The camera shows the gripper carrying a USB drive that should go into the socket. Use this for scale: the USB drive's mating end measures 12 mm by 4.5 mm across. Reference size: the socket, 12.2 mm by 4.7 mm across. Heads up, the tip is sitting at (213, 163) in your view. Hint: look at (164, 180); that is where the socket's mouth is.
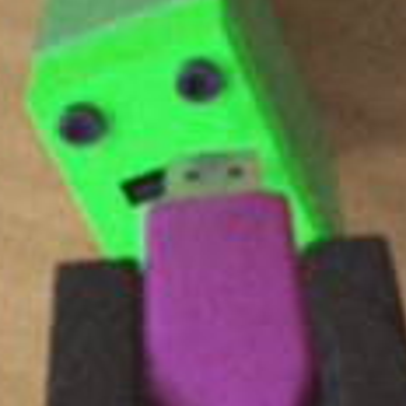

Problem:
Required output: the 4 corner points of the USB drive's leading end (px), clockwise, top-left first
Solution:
(165, 153), (258, 144), (260, 173), (168, 181)
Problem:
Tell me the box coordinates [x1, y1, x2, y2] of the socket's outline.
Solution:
[115, 151, 212, 209]
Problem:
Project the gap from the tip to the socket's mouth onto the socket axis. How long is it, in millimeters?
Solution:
6.6 mm
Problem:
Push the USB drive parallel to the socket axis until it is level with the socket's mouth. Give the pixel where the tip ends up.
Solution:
(212, 138)
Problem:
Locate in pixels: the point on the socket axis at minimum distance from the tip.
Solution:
(163, 206)
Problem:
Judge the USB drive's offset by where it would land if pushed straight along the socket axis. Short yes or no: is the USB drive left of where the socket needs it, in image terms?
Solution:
No
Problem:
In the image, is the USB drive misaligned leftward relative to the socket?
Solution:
No
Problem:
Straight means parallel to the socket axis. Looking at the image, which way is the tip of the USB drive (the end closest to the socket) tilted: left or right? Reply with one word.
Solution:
left
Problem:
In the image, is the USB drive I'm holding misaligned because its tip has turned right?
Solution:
No
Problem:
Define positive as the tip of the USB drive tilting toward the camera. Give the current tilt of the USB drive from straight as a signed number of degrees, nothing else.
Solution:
5
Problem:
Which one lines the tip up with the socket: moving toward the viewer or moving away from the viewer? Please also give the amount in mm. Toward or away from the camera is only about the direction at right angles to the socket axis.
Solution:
away, 6.6 mm
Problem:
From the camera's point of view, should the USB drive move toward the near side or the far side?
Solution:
Toward the far side.
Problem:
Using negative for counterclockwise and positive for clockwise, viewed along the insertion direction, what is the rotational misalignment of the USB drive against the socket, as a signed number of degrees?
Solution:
+18°
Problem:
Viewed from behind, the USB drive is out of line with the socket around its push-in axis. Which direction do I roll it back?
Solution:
Counterclockwise
